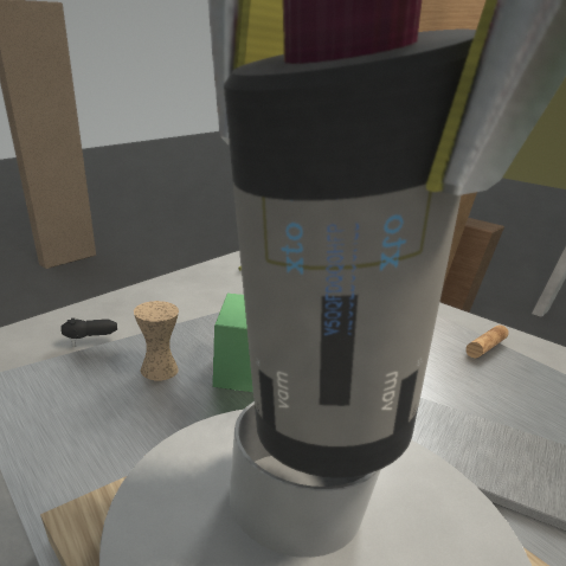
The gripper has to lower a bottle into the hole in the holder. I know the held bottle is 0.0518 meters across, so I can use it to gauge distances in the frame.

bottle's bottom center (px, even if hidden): (331,425)
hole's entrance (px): (308,434)
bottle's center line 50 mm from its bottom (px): (337,292)
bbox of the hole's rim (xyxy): [238, 393, 381, 486]
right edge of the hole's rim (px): (381,450)
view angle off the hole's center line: 50 deg
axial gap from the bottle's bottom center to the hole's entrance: 13 mm
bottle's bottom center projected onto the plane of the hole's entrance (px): (324,453)
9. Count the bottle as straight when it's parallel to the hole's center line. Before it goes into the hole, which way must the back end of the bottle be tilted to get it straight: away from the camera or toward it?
The back end must be tilted 4° away from the camera.
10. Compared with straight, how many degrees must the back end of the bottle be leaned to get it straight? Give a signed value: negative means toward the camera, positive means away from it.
+4°
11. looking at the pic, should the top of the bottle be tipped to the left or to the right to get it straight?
right
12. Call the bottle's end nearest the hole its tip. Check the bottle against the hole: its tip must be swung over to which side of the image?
Left
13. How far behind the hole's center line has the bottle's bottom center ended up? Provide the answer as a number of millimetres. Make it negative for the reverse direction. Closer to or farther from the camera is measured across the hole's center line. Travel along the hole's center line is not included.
-8
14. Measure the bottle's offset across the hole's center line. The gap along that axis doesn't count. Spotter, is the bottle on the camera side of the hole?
Yes
